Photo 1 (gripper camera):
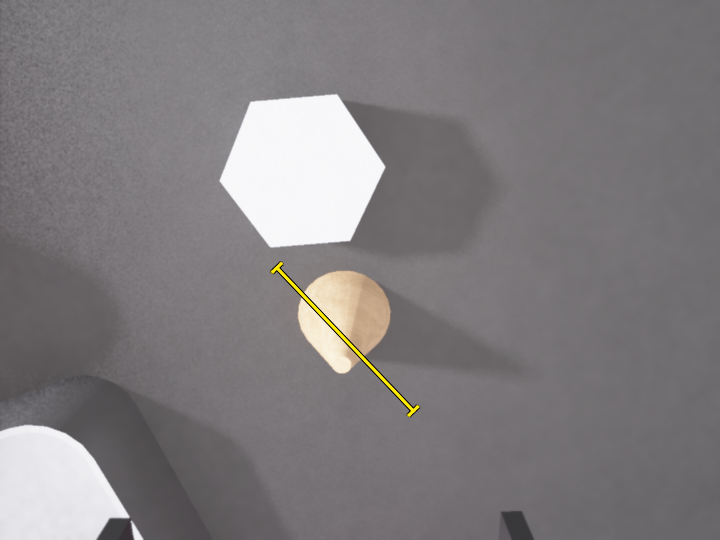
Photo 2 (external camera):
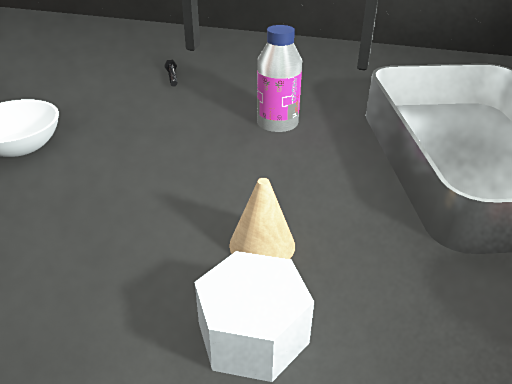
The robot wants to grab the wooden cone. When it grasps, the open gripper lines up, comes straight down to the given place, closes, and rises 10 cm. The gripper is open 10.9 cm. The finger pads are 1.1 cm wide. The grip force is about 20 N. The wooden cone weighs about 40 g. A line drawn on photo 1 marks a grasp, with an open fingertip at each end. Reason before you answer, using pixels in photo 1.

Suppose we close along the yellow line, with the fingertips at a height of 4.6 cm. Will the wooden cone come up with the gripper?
Open fingertips: (276, 267) and (413, 410)
Way in: clear.
The fingers overlap it by 2.2 cm from their tips.
Width at the pads: 2.2 cm
Once gripped, the pads press on it about 20° from head-on.
Weight: about 40 g
Center of mass: (343, 327), 0.3 cm horizontally from the middle of where it's gripped
The pads can hold that.
Answer: Yes
